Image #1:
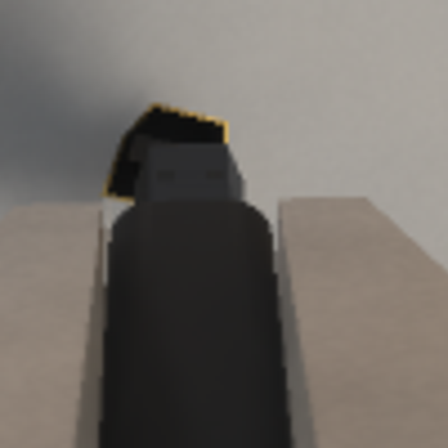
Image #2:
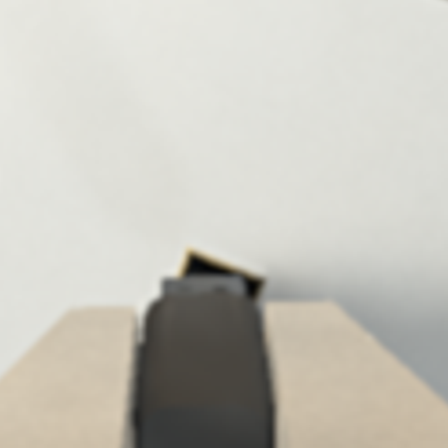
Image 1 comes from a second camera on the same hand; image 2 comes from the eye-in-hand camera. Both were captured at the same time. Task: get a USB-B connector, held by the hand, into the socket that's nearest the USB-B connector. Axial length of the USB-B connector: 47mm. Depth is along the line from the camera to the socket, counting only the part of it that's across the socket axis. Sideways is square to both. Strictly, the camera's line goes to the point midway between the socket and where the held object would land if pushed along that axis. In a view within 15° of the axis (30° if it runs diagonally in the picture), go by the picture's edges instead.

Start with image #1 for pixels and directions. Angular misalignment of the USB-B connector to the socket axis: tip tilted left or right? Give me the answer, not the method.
Right
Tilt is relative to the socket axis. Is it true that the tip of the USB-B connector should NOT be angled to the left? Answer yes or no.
no
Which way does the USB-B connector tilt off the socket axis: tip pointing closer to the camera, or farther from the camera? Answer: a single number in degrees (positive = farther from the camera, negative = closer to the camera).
6
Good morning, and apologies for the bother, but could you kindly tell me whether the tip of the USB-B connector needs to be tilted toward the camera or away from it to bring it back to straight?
Toward
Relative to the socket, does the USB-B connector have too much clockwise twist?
No.
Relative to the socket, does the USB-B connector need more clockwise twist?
Yes.
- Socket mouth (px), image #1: (172, 160)
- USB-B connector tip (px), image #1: (189, 188)
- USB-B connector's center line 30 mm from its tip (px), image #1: (194, 392)
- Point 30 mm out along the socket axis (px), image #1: (273, 345)
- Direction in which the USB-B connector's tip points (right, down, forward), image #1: [-0.03, -0.24, 0.97]
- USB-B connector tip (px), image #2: (202, 311)
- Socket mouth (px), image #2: (214, 298)
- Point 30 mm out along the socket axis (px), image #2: (143, 375)
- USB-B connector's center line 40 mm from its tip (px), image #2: (204, 431)
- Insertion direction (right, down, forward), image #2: [0.19, -0.05, 0.98]
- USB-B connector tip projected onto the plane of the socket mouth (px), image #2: (213, 298)
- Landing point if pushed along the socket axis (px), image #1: (173, 159)
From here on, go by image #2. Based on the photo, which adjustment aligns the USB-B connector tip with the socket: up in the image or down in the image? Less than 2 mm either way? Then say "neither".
neither
